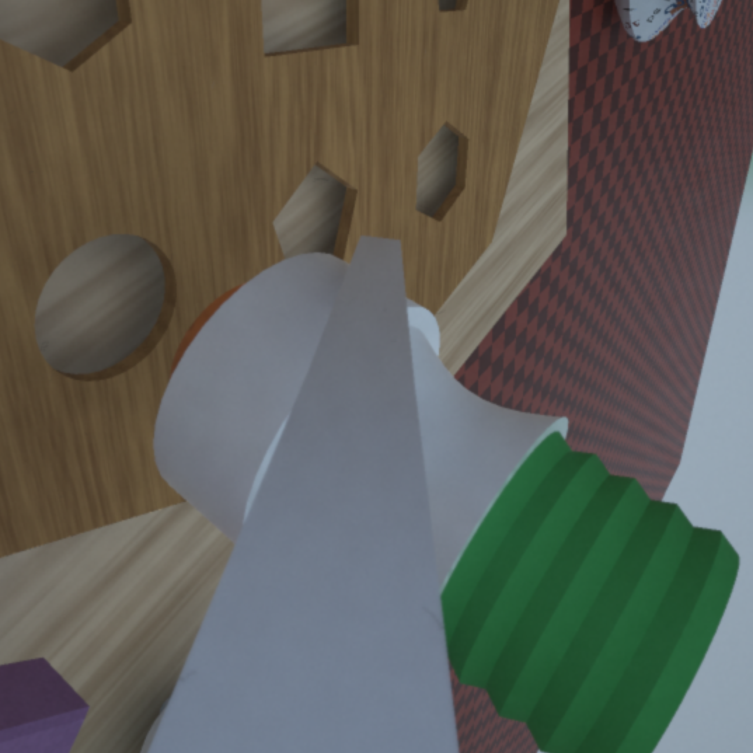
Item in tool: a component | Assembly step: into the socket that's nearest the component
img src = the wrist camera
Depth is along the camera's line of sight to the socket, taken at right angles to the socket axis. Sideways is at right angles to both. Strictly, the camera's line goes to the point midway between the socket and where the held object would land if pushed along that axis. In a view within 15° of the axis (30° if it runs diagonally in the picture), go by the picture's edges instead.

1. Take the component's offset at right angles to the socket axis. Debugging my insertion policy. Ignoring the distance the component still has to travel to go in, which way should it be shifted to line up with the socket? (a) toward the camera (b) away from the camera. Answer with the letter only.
a
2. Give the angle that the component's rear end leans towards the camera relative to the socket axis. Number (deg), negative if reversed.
-7.8
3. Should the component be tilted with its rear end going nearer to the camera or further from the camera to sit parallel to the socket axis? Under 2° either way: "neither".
nearer
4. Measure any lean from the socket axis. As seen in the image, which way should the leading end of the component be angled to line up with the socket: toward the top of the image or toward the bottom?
bottom
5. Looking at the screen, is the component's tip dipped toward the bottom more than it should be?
No
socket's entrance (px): [112, 308]
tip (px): [232, 347]
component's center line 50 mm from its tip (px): [454, 508]
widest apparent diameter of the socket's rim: 160 px
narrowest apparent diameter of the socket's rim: 126 px
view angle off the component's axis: 56.2°
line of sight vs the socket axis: 38.8°
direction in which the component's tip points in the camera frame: [-0.79, -0.44, 0.43]
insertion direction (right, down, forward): [-0.81, -0.28, 0.52]
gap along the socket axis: 23.0 mm
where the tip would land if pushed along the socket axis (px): [154, 309]
